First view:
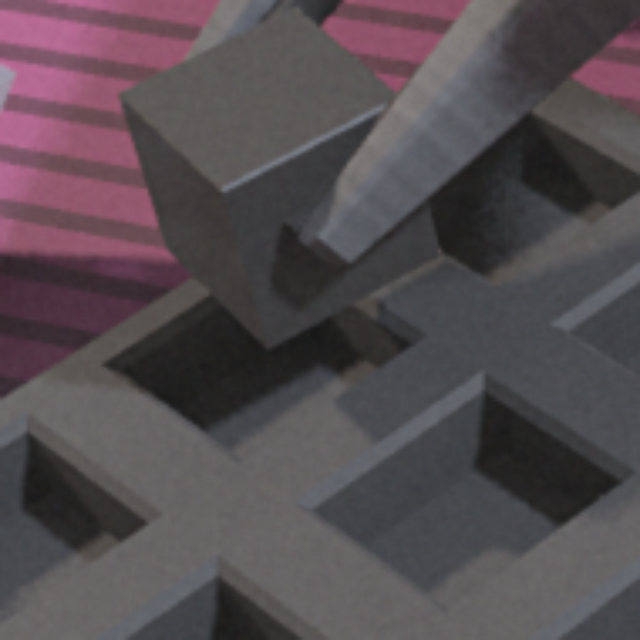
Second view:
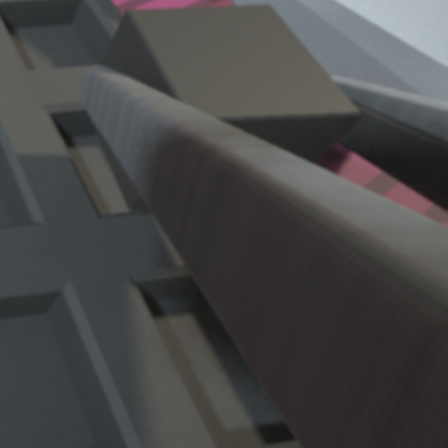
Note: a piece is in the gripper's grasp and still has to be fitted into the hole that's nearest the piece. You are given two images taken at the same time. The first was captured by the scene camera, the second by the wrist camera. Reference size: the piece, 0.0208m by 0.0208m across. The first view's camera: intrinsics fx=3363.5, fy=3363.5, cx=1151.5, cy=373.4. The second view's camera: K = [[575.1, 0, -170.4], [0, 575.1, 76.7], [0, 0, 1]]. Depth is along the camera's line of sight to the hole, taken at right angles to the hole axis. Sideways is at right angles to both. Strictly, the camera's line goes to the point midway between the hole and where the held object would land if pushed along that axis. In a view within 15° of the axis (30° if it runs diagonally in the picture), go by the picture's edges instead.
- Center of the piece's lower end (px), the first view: (304, 254)
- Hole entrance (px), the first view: (264, 349)
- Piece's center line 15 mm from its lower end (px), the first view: (273, 145)
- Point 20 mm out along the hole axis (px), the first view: (213, 204)
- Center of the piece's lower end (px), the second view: (169, 151)
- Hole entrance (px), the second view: (133, 150)
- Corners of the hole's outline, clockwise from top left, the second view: (50, 108), (159, 99), (227, 198), (103, 211)
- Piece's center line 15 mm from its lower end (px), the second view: (211, 89)
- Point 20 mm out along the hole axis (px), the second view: (185, 73)
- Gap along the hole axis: 9.3 mm
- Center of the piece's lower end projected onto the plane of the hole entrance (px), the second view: (144, 184)
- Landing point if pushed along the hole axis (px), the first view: (325, 321)

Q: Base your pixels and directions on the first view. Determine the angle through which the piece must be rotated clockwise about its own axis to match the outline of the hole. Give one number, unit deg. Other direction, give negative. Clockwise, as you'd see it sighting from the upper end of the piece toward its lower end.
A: -6

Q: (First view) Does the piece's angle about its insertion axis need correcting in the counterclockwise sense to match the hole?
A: Yes.

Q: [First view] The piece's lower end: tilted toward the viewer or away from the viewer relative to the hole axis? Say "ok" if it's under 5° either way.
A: ok

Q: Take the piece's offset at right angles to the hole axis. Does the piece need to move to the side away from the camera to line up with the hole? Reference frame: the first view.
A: No

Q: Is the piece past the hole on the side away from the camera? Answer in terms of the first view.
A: Yes

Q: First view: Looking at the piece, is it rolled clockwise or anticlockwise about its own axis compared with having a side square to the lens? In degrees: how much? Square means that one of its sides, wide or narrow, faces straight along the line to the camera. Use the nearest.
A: 21° anticlockwise

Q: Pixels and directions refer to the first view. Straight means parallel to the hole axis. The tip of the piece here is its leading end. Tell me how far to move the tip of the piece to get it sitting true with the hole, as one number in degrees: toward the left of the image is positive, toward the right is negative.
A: -2°
